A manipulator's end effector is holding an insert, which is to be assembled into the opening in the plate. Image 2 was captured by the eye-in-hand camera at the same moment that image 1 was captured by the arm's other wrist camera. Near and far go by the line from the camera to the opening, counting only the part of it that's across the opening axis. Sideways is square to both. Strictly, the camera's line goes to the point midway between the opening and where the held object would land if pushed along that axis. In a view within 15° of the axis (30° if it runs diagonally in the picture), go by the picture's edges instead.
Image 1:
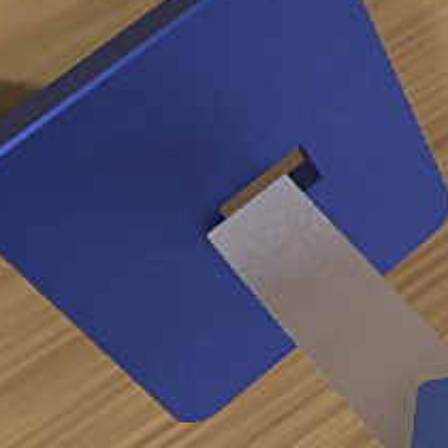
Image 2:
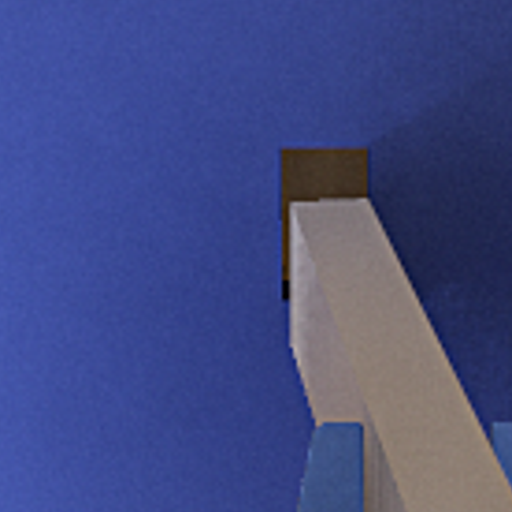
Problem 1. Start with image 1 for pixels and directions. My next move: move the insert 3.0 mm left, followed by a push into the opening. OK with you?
Not yet. That move goes the wrong way. Tilt the insert's tail end 8.0° to the near side, pivoting on its leading end. Move the insert 3.0 mm right. Then push it straight in.
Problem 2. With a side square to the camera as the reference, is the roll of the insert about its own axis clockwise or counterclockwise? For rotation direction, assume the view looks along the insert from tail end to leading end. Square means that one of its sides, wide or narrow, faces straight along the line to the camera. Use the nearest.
clockwise
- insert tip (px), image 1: (252, 214)
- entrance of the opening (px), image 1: (271, 192)
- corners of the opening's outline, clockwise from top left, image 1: (218, 208), (302, 143), (322, 177), (242, 240)
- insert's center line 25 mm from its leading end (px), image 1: (396, 376)
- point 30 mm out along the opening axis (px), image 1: (438, 371)
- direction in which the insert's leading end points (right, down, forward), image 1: [-0.61, -0.59, 0.53]
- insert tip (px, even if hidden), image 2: (327, 269)
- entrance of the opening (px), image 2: (325, 225)
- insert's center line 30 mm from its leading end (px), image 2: (408, 474)
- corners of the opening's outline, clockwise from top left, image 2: (280, 148), (368, 147), (369, 300), (282, 300)
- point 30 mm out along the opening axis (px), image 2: (327, 425)
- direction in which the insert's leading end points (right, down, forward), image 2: [-0.14, -0.25, 0.96]
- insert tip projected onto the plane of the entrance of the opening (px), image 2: (327, 266)
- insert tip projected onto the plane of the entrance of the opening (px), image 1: (250, 211)
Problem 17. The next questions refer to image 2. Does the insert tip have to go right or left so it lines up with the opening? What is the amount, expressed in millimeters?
left, 0.2 mm
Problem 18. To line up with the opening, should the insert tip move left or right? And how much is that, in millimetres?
left, 0.2 mm
